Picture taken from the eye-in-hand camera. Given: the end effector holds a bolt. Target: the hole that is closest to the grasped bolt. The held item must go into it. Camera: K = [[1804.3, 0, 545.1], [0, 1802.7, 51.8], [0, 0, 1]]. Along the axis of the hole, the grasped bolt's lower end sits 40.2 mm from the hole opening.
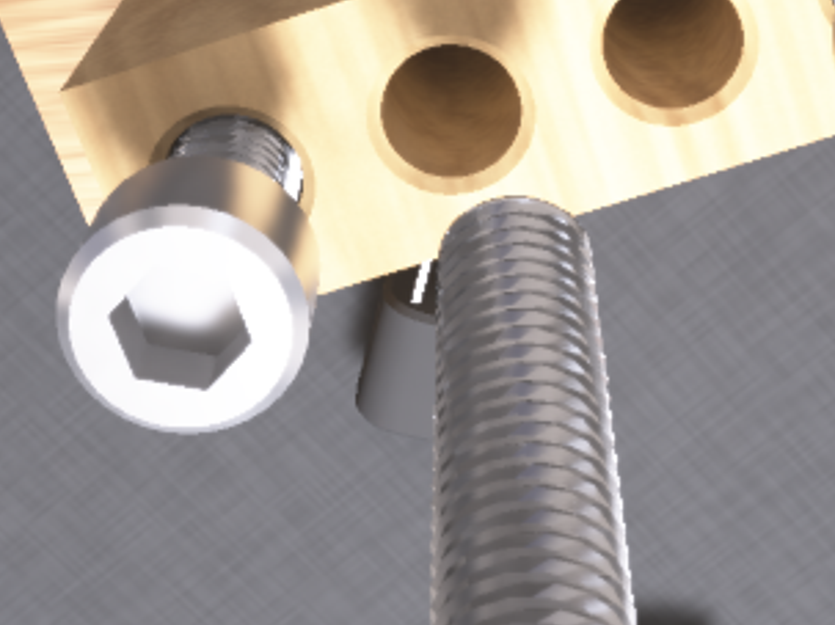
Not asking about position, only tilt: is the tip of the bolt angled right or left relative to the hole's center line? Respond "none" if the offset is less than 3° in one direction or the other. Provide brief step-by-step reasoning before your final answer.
Tip at (514, 256)
50 mm back along its center line: (528, 541)
If it were straight, that would be at (524, 461)
The difference has a component of 4.6 px right
At about 9.95 px/mm, that's 4.6 / 9.95 = 0.5 mm
Its rear end leans asin(0.5 / 50) = 1° that way, so its tip points left
Answer: none
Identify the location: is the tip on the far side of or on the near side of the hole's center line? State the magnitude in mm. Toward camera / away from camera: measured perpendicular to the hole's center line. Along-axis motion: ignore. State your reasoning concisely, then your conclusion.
Tip at (514, 256), hole at (451, 116)
Gap along the axis ≈ 40.2 mm
Pushed straight in, it lands at (508, 145)
Its miss has a component of 29.9 px to the far side
Scale that way ≈ 6.41 px/mm
Offset = 29.9 / 6.41 = 4.7 mm
Answer: Far side, 4.7 mm
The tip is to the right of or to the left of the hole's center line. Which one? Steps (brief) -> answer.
Tip at (514, 256), hole at (451, 116)
Gap along the axis ≈ 40.2 mm
Pushed straight in, it lands at (508, 145)
Its miss has a component of 57.3 px right
Scale that way ≈ 6.82 px/mm
Offset = 57.3 / 6.82 = 8.4 mm
Answer: Right
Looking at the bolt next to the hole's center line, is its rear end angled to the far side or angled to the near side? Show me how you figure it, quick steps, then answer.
If it were straight, the bolt would be seen about 24° from end-on
It's seen about 35° from end-on
Its rear end leans 35 - 24 = 11° to the far side, so its tip points to the near side
Answer: Far side
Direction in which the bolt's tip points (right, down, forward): [-0.04, -0.48, 0.88]
